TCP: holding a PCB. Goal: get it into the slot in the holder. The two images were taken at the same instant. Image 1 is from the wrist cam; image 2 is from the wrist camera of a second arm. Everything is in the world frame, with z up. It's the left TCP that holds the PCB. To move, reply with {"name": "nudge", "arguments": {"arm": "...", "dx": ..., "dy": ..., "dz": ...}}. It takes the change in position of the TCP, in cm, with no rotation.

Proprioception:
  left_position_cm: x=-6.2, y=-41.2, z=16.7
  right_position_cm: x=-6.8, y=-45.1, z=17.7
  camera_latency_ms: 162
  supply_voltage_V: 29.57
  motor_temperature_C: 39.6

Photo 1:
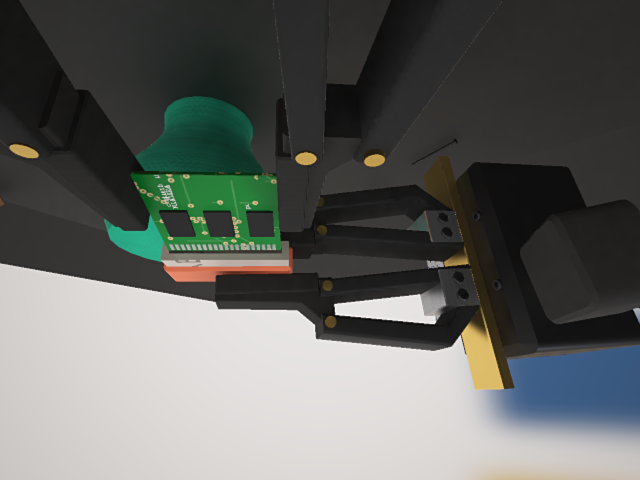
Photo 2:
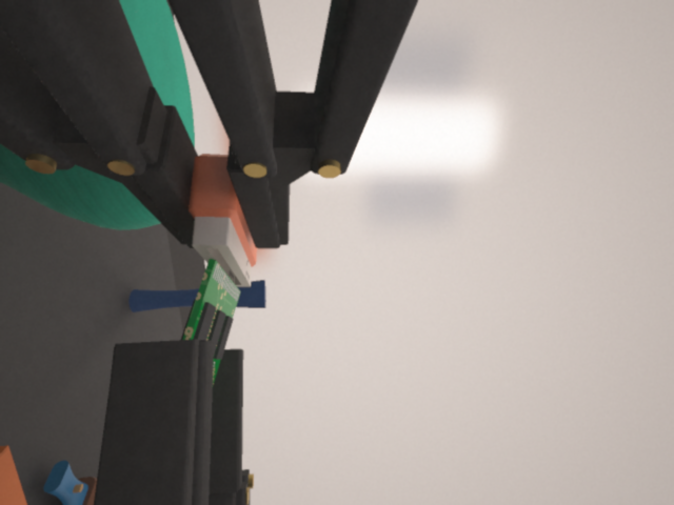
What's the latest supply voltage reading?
29.57 V
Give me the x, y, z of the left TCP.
x=-6.2, y=-41.2, z=16.7
